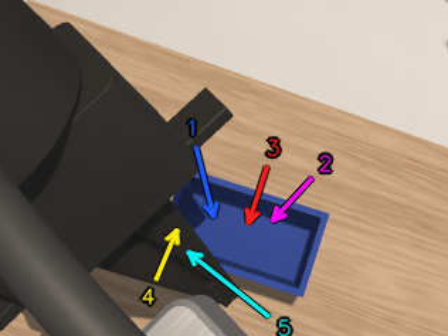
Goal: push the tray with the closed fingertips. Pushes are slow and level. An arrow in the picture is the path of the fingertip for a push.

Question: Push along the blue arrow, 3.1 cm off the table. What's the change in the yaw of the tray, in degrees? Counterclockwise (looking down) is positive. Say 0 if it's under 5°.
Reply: 26

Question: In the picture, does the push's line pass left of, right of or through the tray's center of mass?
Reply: Left of it

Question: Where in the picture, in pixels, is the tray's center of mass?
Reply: (246, 231)

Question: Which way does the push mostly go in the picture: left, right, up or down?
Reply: down

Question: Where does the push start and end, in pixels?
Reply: From (196, 147) to (213, 216)
